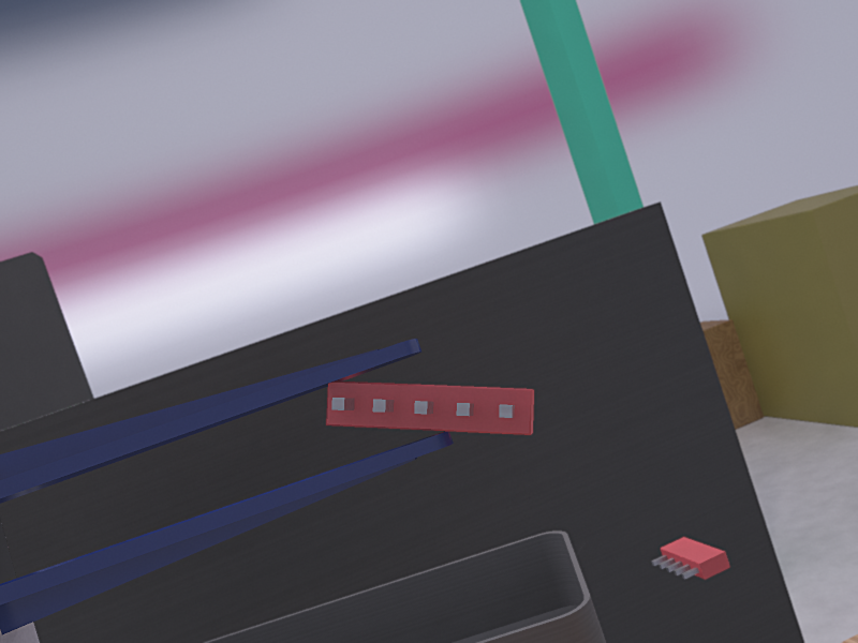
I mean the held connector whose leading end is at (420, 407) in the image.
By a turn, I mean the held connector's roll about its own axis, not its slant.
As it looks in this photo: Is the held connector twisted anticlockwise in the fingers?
No
